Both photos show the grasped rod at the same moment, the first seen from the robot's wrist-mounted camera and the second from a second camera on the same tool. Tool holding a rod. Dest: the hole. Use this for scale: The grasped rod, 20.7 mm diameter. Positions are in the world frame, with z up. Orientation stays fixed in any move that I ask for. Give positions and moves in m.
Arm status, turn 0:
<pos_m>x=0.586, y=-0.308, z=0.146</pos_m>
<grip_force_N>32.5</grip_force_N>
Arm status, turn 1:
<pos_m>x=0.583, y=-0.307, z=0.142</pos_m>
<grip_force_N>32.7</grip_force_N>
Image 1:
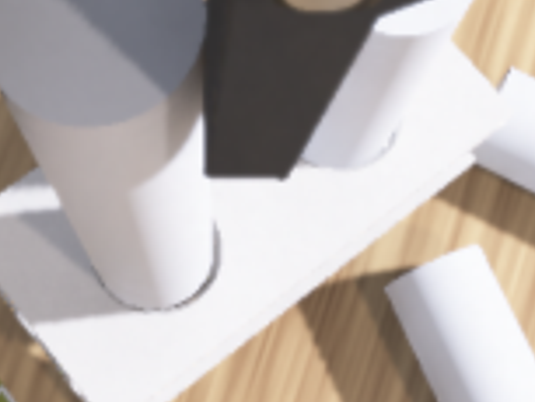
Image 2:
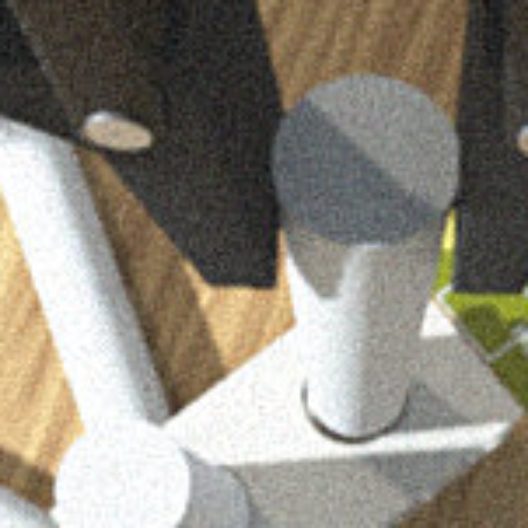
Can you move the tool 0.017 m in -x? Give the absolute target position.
x=0.566, y=-0.307, z=0.142
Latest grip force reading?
32.7 N
